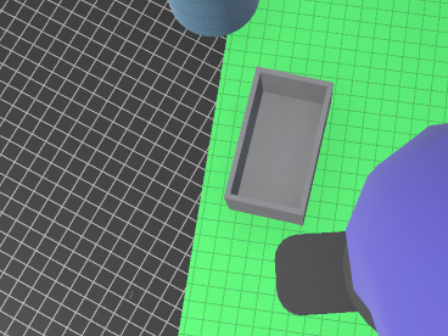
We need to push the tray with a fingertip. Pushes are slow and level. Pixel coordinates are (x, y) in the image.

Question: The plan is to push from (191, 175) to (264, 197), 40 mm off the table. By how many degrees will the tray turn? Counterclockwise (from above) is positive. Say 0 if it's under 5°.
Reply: 28
